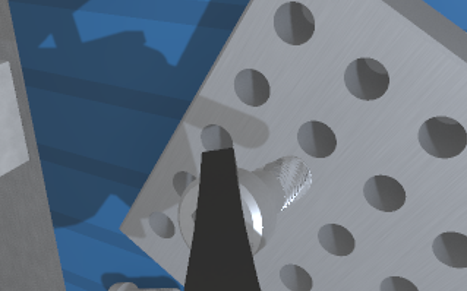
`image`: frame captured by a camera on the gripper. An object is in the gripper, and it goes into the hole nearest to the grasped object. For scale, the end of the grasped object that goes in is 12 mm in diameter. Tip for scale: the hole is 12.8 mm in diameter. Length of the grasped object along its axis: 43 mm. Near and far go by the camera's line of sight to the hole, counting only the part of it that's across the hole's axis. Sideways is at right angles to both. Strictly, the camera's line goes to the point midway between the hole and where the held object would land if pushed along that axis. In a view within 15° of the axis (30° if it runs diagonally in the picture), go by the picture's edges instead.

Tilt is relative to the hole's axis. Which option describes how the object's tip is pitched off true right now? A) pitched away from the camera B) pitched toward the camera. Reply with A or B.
A
